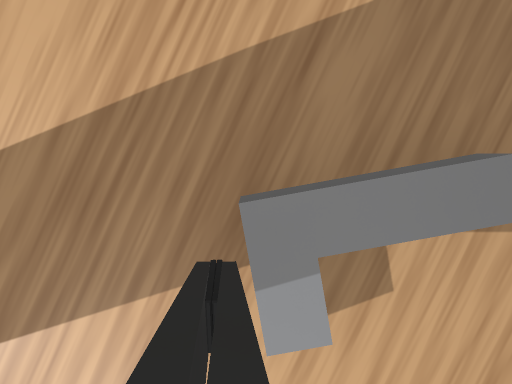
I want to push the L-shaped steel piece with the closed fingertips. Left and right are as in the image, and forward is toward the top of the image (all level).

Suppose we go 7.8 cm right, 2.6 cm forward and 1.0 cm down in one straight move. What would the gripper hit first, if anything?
Nothing
